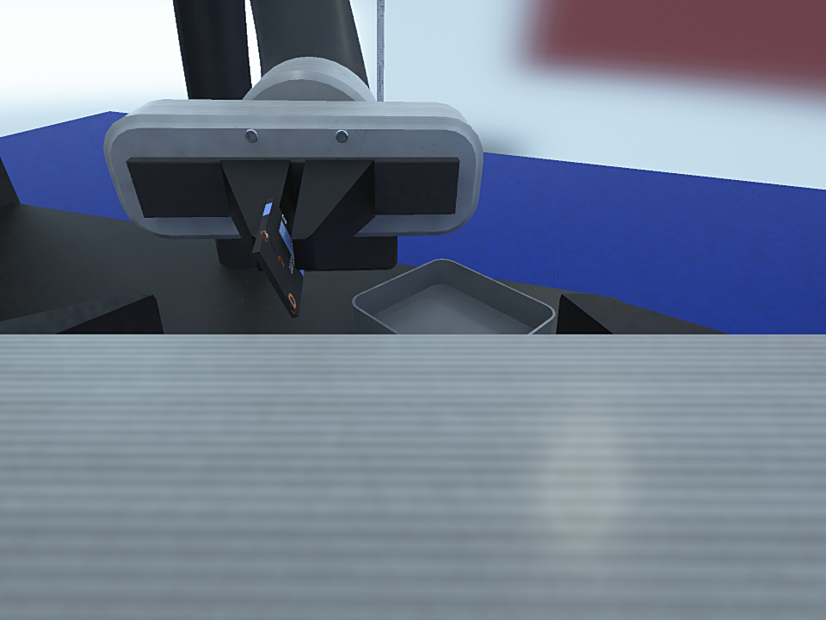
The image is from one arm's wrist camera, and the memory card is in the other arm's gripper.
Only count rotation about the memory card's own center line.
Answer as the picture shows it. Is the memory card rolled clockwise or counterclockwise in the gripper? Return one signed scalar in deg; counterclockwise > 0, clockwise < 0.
18
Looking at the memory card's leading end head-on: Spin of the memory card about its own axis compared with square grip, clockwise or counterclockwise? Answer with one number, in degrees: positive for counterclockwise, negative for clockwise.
18
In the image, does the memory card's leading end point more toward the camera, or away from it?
Toward
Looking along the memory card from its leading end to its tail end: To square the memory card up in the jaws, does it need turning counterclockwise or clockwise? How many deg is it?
Clockwise, 18 degrees
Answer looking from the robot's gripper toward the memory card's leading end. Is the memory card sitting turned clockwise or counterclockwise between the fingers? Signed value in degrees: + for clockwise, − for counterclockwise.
18
